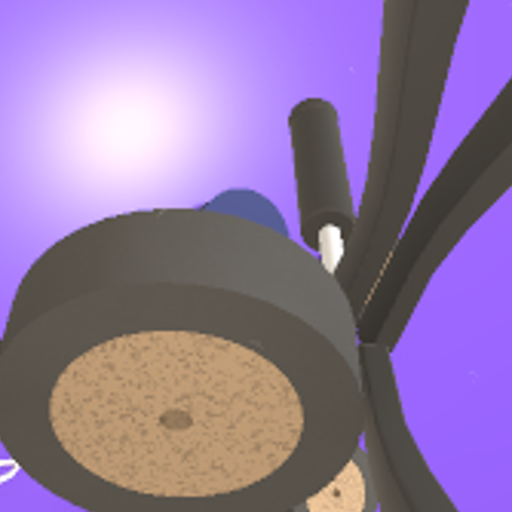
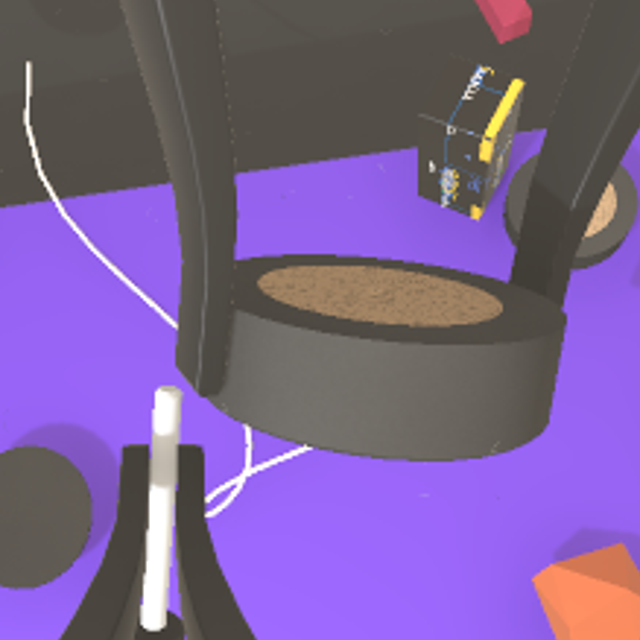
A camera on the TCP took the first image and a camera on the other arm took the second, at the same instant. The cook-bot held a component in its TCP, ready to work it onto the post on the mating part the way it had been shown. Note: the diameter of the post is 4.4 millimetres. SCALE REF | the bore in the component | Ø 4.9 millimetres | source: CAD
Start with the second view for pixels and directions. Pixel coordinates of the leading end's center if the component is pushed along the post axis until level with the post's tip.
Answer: (364, 404)
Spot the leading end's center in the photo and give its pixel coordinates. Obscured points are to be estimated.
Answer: (365, 391)
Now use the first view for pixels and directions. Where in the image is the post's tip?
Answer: (351, 392)
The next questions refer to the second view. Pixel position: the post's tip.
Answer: (169, 388)
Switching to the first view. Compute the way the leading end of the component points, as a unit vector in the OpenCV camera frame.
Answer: [0.04, -0.62, 0.78]
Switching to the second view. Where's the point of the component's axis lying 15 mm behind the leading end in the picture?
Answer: (376, 299)
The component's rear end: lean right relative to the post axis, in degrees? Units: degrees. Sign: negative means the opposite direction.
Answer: -1
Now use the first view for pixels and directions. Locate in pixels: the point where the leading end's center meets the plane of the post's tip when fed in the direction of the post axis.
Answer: (182, 330)
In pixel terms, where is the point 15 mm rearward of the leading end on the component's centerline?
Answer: (176, 413)
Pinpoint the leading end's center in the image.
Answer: (182, 339)
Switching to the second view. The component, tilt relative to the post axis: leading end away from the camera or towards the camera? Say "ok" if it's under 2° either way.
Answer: Towards
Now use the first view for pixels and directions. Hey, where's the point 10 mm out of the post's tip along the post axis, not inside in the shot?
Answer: (358, 437)
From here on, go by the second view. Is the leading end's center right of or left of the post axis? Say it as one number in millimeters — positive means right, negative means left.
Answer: 31
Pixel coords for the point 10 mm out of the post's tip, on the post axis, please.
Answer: (172, 329)
